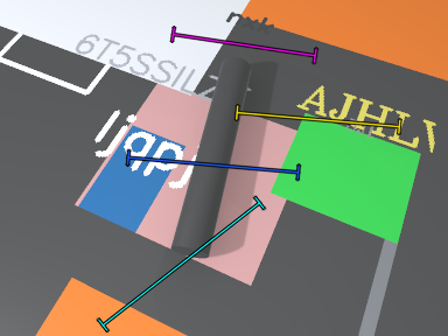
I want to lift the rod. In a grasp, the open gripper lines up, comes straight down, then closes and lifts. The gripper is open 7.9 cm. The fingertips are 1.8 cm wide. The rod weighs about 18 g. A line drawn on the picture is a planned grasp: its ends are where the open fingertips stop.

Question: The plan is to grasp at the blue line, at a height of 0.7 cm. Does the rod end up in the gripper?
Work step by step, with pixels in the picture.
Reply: Open fingertips: (128, 157) and (298, 172)
Way in: clear.
The fingers overlap it by 0.9 cm from their tips.
Width at the pads: 1.7 cm
Once gripped, the pads press on it head-on.
Weight: about 18 g
Center of mass: (216, 148), 0.9 cm horizontally from the middle of where it's gripped
The pads can hold that.
Answer: Yes.
